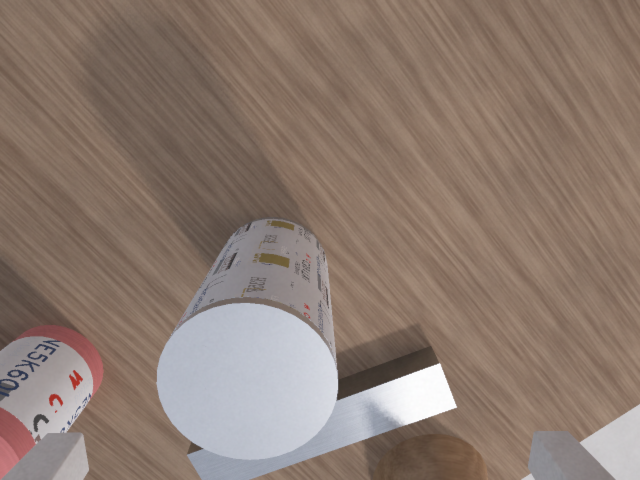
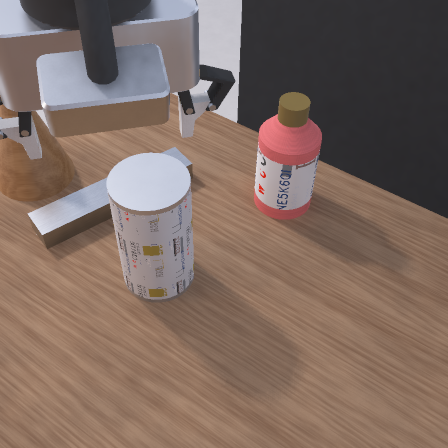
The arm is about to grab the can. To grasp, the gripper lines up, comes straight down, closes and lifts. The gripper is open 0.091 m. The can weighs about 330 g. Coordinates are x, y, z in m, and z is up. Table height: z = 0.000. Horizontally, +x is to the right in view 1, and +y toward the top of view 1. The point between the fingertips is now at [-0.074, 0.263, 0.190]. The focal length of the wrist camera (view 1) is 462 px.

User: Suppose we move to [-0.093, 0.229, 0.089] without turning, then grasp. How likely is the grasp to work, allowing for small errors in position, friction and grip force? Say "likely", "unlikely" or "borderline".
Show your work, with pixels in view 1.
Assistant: Open fingertips: [162, 348] and [372, 348]
Their height above the table: 0.089 m
Way in: clear.
The fingers overlap it by 0.033 m from their tips.
Width at the pads: 0.067 m
Once gripped, the pads press on it head-on.
Weight: about 330 g
Center of mass: [264, 312], 0.004 m horizontally from the middle of where it's gripped
The pads can hold that.
Answer: likely
